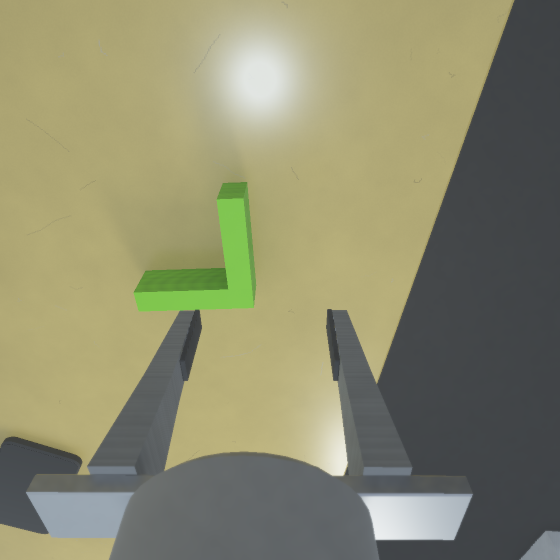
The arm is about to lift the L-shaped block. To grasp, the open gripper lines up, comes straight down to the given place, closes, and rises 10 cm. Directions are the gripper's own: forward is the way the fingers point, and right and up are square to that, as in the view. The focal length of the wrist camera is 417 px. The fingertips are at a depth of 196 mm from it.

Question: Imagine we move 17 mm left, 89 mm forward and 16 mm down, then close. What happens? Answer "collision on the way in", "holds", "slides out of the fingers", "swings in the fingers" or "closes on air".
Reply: holds
